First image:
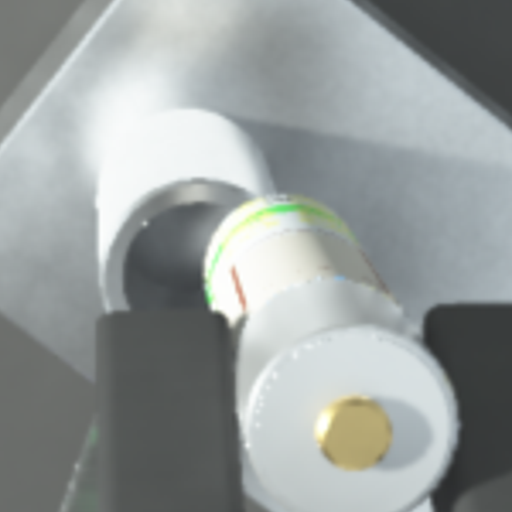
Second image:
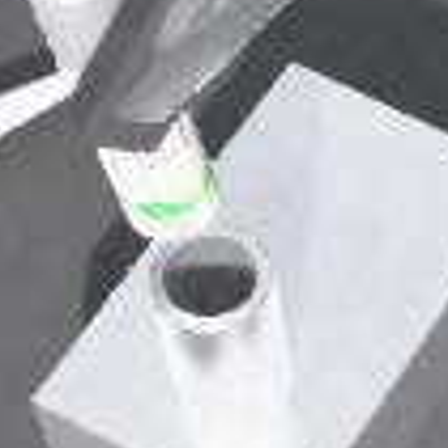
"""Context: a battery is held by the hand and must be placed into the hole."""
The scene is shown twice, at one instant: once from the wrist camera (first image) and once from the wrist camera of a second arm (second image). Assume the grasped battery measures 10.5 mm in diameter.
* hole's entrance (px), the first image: (198, 276)
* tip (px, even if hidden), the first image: (283, 271)
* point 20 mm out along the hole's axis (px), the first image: (212, 359)
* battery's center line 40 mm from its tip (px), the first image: (344, 410)
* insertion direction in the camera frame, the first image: [-0.02, -0.29, 0.96]
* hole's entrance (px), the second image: (210, 276)
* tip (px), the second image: (173, 201)
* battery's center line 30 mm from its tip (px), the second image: (108, 43)
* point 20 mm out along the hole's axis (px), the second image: (187, 180)
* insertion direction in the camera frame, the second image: [-0.04, 0.51, 0.86]
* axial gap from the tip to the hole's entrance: 8.2 mm
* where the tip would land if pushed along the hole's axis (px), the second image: (183, 239)
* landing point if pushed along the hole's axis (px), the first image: (274, 241)
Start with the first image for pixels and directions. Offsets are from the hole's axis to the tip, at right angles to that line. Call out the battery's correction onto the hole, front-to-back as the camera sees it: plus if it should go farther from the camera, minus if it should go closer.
+1.3 mm
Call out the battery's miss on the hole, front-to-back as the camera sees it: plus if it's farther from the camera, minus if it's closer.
-1.3 mm
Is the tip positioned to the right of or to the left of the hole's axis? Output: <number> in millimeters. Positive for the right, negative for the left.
+5.8
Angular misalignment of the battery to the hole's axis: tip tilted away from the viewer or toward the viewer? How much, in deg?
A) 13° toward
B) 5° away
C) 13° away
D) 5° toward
B
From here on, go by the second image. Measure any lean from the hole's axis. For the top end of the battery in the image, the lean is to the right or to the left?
left
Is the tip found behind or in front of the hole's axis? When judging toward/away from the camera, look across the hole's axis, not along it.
behind
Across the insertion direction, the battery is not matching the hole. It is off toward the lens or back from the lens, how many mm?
Back from the lens, 5.6 mm.
